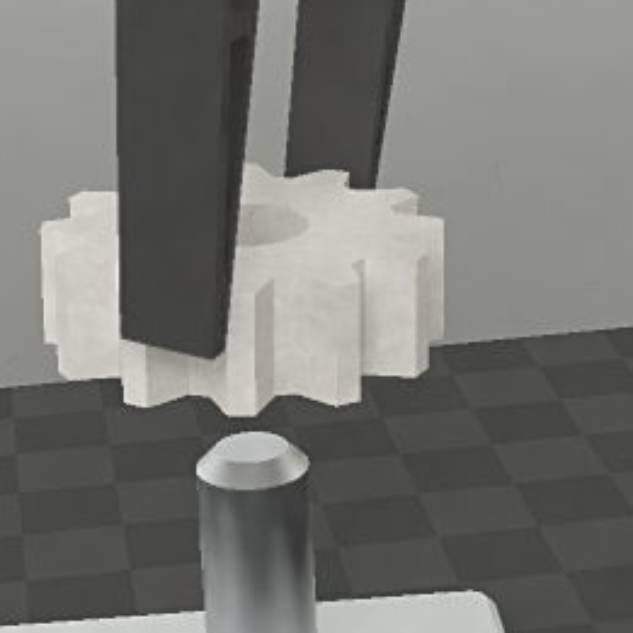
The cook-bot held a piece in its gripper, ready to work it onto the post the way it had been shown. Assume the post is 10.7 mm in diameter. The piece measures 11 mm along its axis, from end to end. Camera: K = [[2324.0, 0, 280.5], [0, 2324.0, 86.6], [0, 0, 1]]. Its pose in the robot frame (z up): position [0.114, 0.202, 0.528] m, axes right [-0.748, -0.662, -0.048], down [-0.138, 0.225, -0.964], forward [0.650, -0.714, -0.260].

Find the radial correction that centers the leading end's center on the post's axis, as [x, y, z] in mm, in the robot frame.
[-0.1, 0.0, 0.0]
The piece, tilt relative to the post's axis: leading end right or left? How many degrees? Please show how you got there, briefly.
Leading end at (244, 335)
10 mm back along its center line: (242, 233)
If it were straight, that would be at (238, 233)
The difference has a component of 4.3 px right
At about 10.93 px/mm, that's 4.3 / 10.93 = 0.4 mm
Its back end leans asin(0.4 / 10) = 2° that way, so its leading end points left
Answer: 2 degrees left
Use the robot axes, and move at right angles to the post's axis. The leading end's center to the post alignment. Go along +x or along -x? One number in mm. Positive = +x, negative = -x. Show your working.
Move right ≈ 0.1 mm, along [-0.72, -0.69, 0.00]
Move to the far side ≈ 0.0 mm, along [0.69, -0.72, 0.00]
x: 0.1 × -0.72 + 0.0 × 0.69 = -0.1 mm
Answer: -0.1
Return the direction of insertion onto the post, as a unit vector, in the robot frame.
[0.00, 0.00, -1.00]
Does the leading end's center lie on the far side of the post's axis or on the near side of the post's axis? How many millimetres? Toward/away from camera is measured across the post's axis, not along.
0.0 mm
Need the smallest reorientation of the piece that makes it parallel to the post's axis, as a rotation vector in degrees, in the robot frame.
[-1, 2, 0]
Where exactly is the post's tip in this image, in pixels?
(251, 447)
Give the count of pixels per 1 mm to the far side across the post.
4.4
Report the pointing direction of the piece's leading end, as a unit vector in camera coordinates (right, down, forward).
[0.01, 0.96, 0.27]
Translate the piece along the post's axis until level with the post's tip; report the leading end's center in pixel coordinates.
(250, 446)
